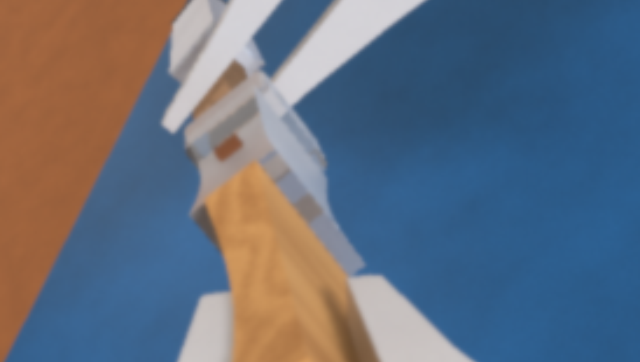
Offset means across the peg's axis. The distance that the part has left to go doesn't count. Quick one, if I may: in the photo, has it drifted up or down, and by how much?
Up, 2.2 mm
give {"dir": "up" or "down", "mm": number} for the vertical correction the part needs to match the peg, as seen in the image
{"dir": "down", "mm": 2.2}
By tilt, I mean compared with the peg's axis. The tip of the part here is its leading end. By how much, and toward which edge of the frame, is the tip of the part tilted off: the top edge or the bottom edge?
3° toward the top edge
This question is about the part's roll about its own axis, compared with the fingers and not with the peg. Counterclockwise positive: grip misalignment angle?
+31°
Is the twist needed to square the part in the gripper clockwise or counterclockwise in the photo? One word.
clockwise
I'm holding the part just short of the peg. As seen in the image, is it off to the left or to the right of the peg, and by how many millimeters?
To the right, 1.8 mm
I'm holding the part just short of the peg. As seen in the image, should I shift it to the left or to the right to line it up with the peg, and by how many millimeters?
To the left, 1.8 mm
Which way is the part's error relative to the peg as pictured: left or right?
Right
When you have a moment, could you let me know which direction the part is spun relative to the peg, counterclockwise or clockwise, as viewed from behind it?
Clockwise
